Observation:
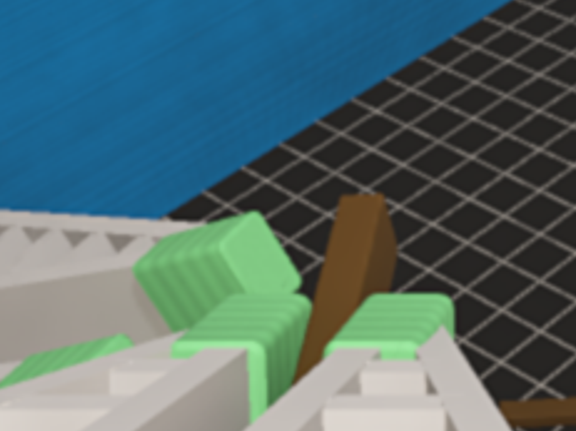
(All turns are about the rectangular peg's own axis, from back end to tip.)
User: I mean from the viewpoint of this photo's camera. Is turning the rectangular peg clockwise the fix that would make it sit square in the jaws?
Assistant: yes
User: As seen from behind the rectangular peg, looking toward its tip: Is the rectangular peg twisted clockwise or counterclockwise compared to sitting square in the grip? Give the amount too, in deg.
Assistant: 4 degrees counterclockwise
